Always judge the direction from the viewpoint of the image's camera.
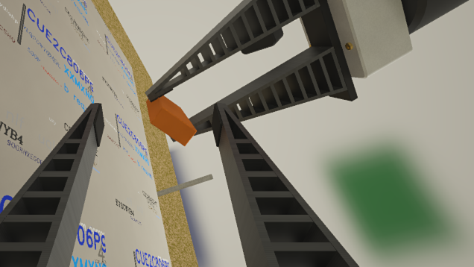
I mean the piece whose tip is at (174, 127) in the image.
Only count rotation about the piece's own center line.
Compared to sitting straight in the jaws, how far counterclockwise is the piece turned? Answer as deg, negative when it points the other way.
25
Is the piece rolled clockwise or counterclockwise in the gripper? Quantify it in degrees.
Counterclockwise, 25 degrees
